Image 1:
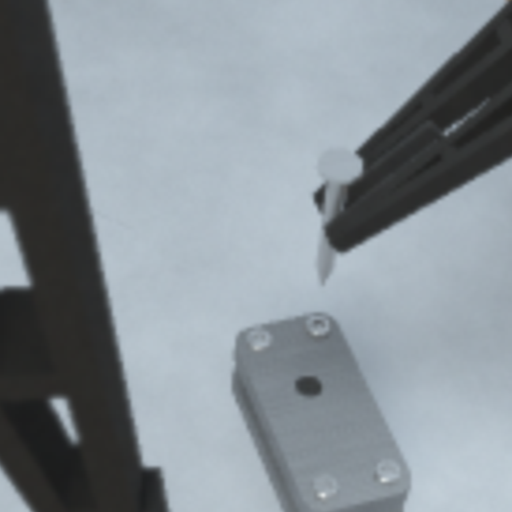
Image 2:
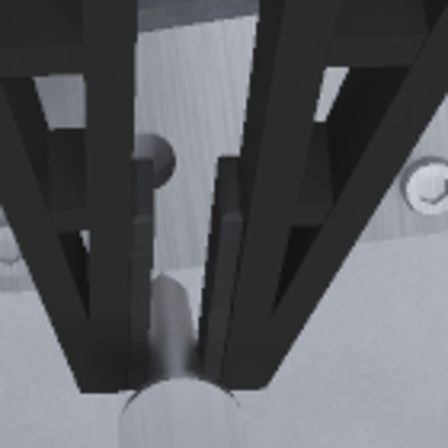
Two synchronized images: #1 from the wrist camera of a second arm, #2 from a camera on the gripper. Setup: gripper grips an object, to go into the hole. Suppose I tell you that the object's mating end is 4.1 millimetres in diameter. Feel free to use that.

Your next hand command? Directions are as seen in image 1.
It's lined up and straight, so guide it straight in.
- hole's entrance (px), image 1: (308, 386)
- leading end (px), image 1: (322, 285)
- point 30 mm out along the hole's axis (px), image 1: (322, 294)
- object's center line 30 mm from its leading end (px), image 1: (338, 174)
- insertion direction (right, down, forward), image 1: [-0.05, 0.51, 0.86]
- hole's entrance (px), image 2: (144, 162)
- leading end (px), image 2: (161, 275)
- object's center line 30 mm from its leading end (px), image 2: (180, 422)
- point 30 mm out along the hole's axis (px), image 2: (156, 258)
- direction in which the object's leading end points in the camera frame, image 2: [0.04, -0.39, 0.92]
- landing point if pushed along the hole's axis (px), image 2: (147, 166)
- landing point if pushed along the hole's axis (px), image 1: (306, 387)
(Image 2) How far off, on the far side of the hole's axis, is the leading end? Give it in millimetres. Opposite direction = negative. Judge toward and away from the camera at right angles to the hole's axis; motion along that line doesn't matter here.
+1
